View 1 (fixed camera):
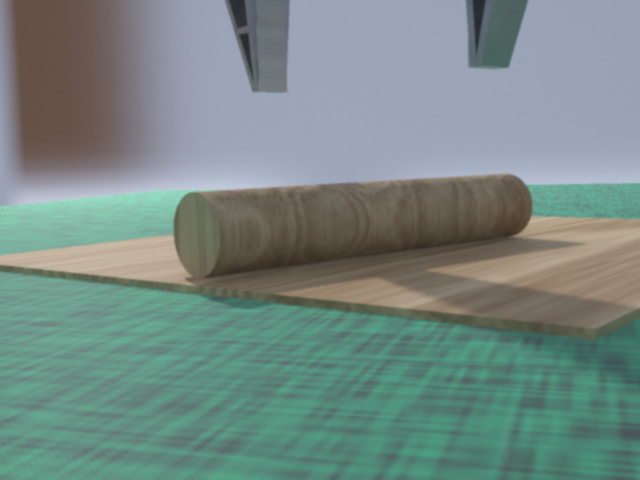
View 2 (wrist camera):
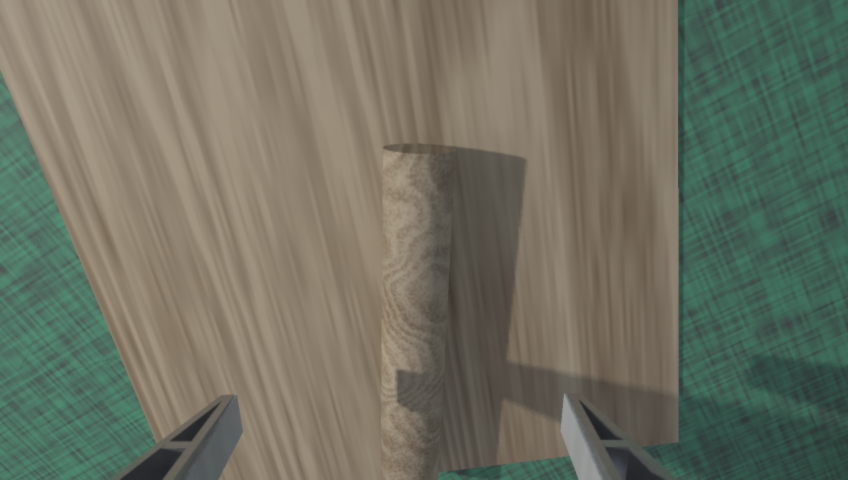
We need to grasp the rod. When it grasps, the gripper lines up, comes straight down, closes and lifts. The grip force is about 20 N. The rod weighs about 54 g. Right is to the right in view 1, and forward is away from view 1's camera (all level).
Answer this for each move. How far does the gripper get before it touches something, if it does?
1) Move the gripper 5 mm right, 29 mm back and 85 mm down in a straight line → About 68 mm
